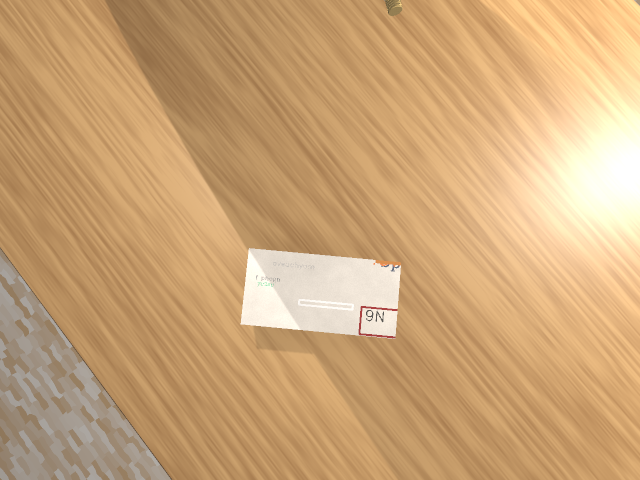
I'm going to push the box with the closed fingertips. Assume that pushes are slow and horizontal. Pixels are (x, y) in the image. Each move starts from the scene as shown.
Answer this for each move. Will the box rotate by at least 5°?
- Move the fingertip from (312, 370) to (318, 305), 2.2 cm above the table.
No.
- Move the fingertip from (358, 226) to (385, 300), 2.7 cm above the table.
Yes.
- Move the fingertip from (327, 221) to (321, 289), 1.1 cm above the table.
No.
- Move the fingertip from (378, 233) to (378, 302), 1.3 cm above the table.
Yes.
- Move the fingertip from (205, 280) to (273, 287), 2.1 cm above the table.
No.
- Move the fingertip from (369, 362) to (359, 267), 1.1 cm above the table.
Yes.
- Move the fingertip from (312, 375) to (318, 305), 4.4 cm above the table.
No.
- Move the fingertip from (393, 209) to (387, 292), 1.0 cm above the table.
Yes.
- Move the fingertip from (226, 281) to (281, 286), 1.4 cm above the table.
No.
